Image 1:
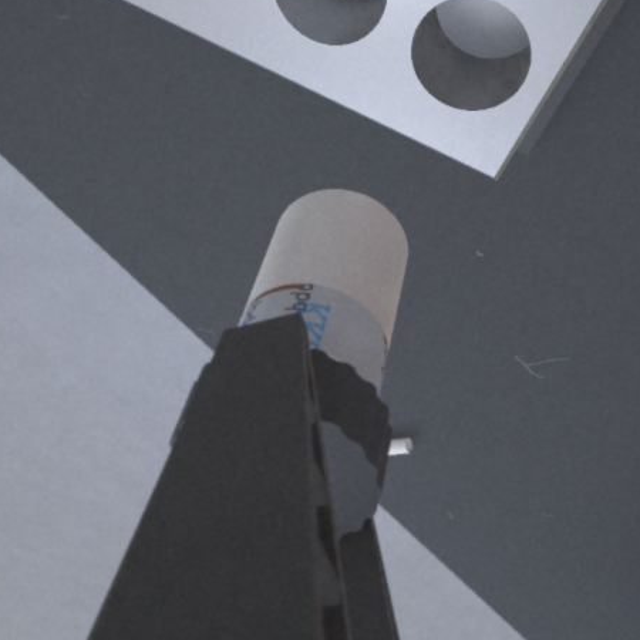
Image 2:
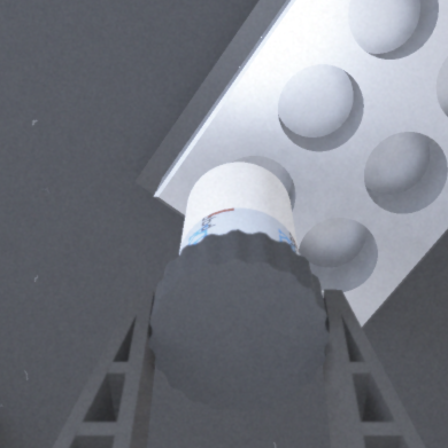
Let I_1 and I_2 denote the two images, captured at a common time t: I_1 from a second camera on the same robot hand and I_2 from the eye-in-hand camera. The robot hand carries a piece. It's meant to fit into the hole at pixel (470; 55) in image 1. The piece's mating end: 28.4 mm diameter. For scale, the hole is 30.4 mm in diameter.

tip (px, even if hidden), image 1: [341, 244]
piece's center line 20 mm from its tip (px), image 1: [324, 303]
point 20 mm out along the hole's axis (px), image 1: [453, 95]
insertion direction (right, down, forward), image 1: [0.31, -0.70, 0.64]
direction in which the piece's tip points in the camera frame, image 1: [0.20, -0.69, 0.70]
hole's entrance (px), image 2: [254, 196]
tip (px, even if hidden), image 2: [239, 210]
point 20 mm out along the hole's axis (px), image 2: [254, 211]
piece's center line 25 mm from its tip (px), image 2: [239, 250]
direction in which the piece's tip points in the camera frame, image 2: [0.00, -0.48, 0.87]
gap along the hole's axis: 71.1 mm
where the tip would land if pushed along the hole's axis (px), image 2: [241, 157]
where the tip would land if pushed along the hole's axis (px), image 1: [419, 80]
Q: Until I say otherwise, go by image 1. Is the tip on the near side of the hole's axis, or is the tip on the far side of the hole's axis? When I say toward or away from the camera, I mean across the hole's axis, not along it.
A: far side
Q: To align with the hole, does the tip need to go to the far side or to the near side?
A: near side
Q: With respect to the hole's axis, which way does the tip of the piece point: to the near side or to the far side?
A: far side
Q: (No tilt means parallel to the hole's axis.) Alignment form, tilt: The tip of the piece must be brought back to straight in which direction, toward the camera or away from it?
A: The tip must be brought back 4.8° toward the camera.
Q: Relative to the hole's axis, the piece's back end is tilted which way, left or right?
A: right
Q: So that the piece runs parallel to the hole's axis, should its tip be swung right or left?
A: right
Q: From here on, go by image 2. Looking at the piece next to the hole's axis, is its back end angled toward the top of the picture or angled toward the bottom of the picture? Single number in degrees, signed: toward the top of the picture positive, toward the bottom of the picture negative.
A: -7.3
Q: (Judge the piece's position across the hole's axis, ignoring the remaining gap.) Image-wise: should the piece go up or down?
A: Down
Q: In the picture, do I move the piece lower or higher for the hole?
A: Move it lower in the picture.
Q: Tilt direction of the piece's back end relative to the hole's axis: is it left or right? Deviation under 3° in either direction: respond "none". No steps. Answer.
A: none
